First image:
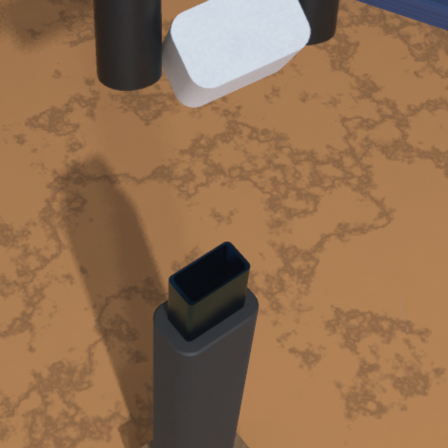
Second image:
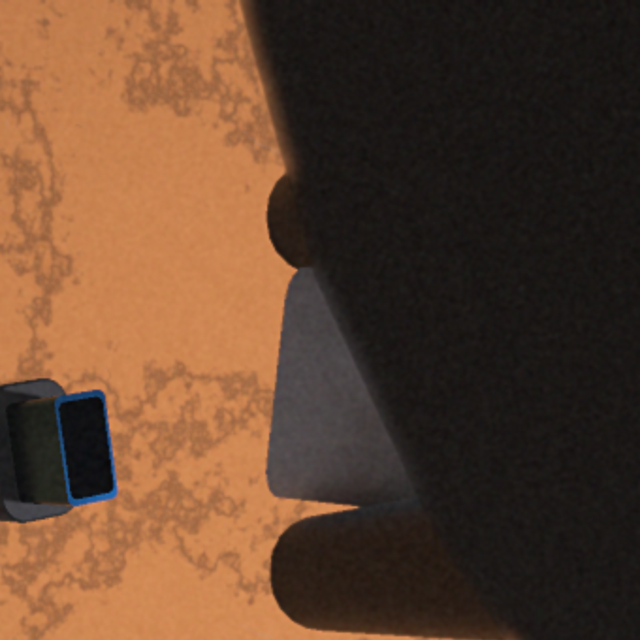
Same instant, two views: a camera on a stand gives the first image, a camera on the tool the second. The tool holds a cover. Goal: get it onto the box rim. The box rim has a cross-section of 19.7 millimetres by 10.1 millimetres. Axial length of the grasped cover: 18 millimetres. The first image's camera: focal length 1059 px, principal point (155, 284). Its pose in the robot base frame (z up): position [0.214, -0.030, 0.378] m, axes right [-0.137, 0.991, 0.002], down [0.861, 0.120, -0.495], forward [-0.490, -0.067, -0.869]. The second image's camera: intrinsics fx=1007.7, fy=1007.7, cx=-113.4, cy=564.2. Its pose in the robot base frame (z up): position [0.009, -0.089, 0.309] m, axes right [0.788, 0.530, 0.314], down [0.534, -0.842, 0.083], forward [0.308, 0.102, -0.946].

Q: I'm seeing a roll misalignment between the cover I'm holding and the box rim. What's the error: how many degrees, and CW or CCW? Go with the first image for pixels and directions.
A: 9° CW
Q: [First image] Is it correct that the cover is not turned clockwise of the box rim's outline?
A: No
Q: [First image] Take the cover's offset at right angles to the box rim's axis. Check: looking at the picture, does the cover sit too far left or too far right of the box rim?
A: Too far left
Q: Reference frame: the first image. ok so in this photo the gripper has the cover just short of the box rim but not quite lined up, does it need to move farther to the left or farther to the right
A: farther to the right
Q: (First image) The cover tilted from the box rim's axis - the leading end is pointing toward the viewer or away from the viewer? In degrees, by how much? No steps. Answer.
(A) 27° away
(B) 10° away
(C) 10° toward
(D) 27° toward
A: A
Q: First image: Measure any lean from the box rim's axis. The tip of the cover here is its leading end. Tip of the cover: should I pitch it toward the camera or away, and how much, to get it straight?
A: Toward, 27°
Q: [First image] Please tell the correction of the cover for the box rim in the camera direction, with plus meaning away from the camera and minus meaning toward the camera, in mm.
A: -12 mm
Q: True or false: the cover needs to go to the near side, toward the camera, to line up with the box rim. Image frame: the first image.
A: True
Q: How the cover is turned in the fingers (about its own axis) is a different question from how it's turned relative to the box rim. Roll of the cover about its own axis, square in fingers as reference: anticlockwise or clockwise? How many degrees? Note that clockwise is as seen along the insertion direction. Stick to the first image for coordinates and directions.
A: anticlockwise, 8°
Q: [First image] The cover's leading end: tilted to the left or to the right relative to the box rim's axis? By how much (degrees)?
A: left, 9°
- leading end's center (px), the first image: (222, 55)
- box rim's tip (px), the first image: (209, 272)
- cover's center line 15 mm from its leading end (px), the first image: (237, 35)
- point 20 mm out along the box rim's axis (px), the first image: (213, 229)
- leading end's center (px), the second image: (301, 385)
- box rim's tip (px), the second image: (86, 447)
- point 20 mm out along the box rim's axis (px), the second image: (150, 444)
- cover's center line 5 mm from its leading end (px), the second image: (348, 387)
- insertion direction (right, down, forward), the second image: [-0.31, -0.08, 0.95]
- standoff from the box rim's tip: 66 mm
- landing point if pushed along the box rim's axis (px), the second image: (32, 418)
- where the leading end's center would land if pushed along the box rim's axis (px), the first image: (207, 232)
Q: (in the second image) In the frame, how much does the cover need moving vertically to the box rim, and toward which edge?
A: 6 mm, toward the bottom edge
